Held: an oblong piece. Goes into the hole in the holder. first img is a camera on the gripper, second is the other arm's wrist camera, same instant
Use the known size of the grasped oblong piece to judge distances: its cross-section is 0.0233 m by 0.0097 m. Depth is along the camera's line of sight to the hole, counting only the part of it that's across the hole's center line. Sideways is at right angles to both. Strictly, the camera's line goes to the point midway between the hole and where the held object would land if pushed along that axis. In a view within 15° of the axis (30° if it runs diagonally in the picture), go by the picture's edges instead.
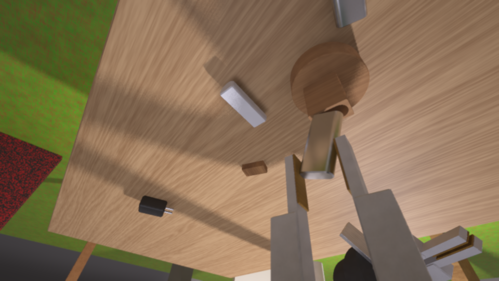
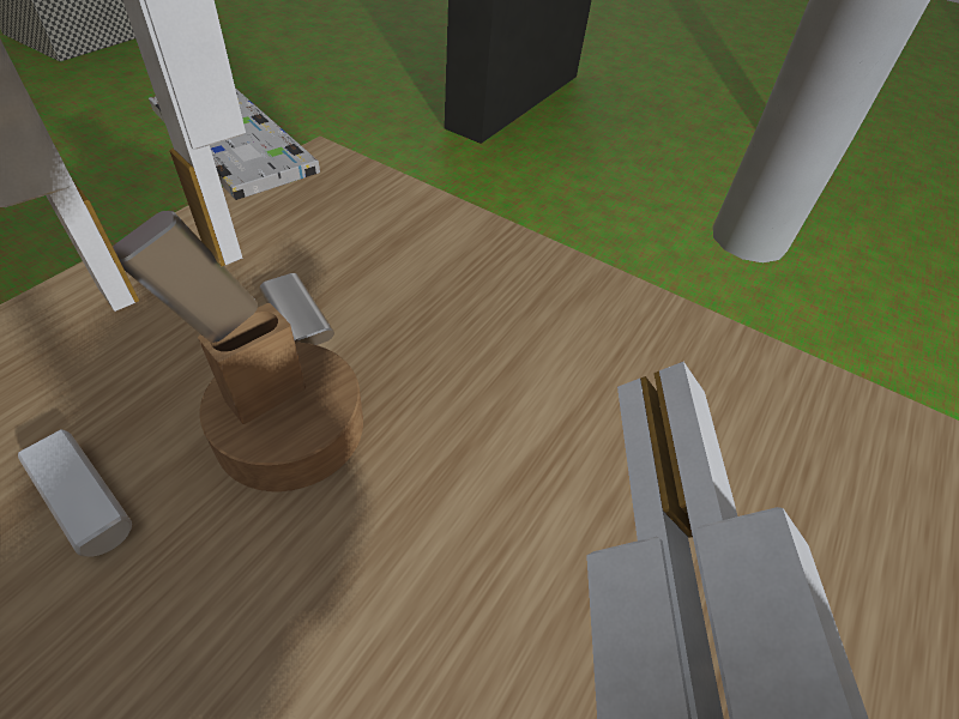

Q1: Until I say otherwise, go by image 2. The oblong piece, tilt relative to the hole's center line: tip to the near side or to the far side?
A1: Far side
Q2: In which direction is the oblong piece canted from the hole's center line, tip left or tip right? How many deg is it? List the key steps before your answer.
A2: Tip at (232, 320)
50 mm back along its center line: (144, 236)
If it were straight, that would be at (194, 210)
The difference has a component of 55.8 px left
At about 3.5 px/mm, that's 55.8 / 3.5 = 15.9 mm
Its rear end leans asin(15.9 / 50) = 19° that way, so its tip points right
Answer: Right, 19°
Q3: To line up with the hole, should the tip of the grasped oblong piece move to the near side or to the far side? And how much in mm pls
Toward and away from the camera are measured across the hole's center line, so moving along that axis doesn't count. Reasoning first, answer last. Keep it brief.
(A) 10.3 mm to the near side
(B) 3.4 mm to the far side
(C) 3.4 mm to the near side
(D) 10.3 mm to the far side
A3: Image 2: tip at (232, 320), hole at (245, 330)
Image 1: tip at (327, 116), hole at (330, 115)
Let g be the gap along the axis, d the offset away from image 2's camera, and s the offset to the right in image 2
s ≈ -3.0 mm
In image 2 it looks 5.0 mm out along the axis: 0.72 g + 0.69 d + 0.01 s = 5.0
In image 1 it looks -0.2 mm out along the axis: 0.67 g - 0.74 d + 0.08 s = -0.2
Solving: g = 3.8 mm, d = 3.4 mm
Answer: C
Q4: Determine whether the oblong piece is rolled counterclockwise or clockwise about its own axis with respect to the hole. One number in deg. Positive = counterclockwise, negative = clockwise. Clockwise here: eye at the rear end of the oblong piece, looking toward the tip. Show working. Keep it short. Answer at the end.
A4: Across its tip, its midline runs from (209, 339) to (255, 302)
Matched to the hole, that would run from (210, 339) to (255, 302)
So it's rolled about 0°
Answer: 0
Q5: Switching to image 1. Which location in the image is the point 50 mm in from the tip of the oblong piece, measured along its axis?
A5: (315, 174)
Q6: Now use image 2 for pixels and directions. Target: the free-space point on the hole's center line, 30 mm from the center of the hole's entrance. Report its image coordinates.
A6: (225, 271)
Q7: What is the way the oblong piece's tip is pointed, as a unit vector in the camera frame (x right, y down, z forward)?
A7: [0.17, 0.46, 0.87]
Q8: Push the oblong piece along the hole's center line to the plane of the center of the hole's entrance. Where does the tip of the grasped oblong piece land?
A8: (235, 327)
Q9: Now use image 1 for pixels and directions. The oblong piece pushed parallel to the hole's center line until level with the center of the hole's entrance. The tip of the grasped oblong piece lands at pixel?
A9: (326, 113)
